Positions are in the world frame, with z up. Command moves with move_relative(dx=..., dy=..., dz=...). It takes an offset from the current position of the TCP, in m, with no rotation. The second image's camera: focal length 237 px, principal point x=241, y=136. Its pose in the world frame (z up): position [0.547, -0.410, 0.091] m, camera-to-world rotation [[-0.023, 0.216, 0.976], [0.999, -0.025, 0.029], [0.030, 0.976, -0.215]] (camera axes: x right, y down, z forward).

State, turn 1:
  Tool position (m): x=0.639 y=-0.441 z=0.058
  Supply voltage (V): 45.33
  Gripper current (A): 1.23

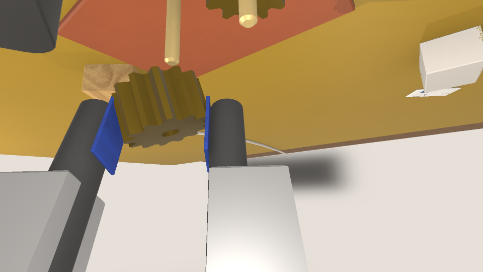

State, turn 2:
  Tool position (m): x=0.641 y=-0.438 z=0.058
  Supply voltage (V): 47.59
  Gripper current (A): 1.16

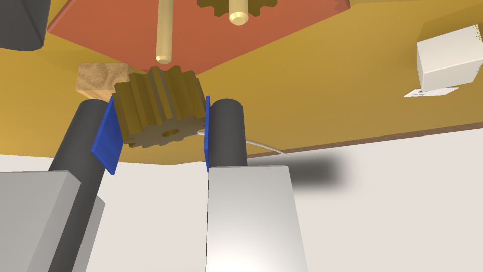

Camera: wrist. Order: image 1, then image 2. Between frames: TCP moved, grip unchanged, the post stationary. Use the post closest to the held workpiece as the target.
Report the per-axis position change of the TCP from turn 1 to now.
x=0.002 y=0.003 z=0.000
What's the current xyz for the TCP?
x=0.641 y=-0.438 z=0.058
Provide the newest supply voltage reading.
47.59 V
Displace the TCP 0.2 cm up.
move_relative(dx=0.000, dy=0.000, dz=0.002)
